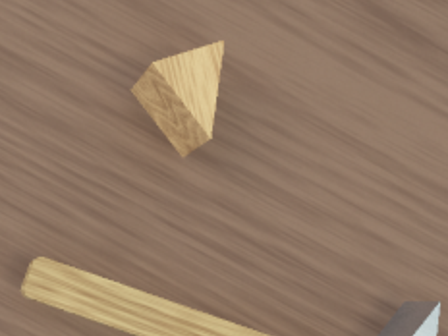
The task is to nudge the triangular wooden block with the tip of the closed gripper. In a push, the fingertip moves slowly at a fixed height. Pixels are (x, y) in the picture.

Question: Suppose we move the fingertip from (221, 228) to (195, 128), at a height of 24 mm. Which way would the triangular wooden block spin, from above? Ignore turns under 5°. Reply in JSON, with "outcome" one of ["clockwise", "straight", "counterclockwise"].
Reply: {"outcome": "straight"}
